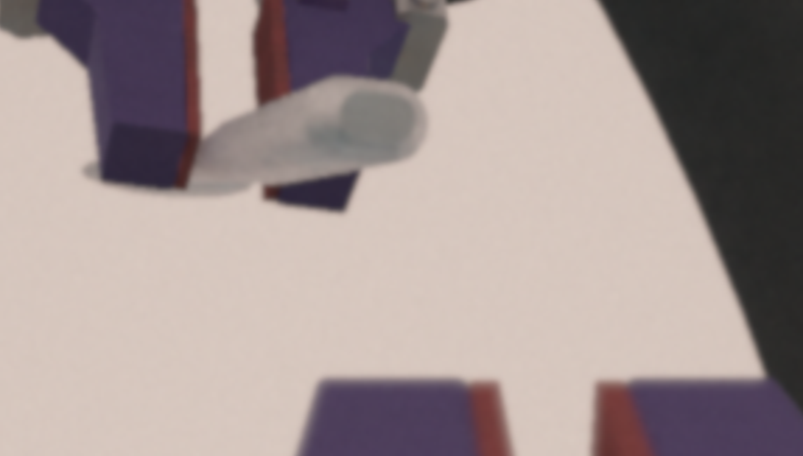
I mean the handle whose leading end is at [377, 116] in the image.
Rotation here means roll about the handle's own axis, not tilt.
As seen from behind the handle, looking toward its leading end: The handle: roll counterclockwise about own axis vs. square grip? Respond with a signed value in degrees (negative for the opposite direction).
-1.9
